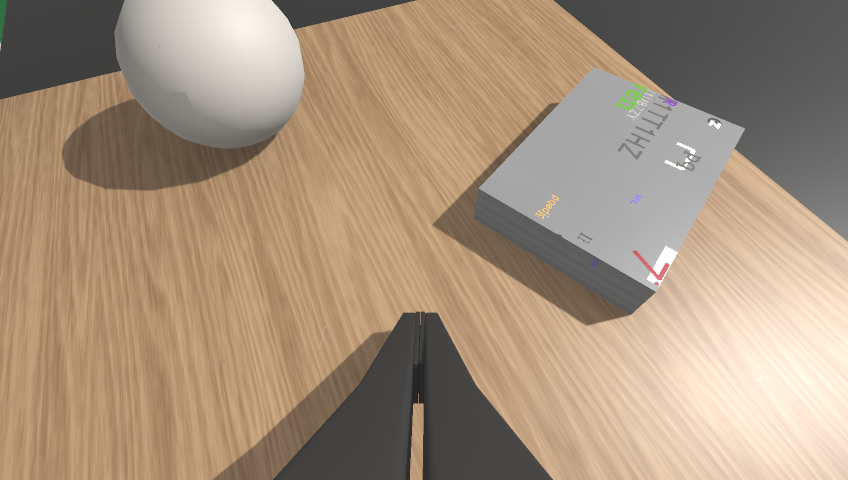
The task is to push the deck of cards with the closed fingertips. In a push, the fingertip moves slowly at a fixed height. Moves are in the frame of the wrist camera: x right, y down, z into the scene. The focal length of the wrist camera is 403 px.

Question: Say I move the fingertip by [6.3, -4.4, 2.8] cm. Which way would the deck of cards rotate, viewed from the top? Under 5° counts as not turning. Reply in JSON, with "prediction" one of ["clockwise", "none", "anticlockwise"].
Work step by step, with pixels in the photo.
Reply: The push goes from [420, 328] to [573, 207].
In the photo, it goes mostly right.
The center of mass is at [609, 173]. Projected to the push's height, it's at [606, 178].
The push's line passes through the center of mass.
Pushing right, through the center of mass, slides it with almost no turn.
Answer: {"prediction": "none"}
